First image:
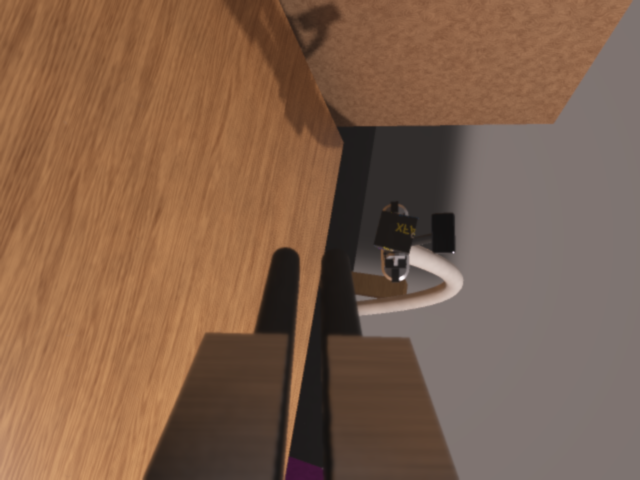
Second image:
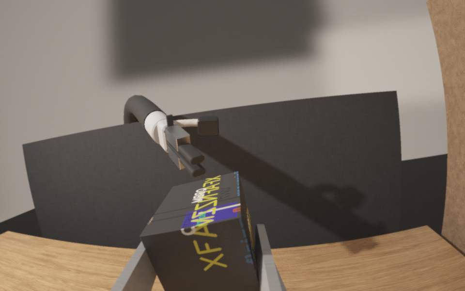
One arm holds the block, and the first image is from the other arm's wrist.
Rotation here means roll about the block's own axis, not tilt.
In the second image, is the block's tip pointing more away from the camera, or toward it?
away

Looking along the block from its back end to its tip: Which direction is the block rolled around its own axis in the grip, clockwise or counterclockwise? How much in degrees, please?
counterclockwise, 14.1 deg

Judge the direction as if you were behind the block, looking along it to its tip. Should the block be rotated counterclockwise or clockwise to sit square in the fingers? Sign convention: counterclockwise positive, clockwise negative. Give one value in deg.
-14.1

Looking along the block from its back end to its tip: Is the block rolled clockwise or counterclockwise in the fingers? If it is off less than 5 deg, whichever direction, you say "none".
counterclockwise

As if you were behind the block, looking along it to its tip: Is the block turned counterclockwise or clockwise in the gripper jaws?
counterclockwise
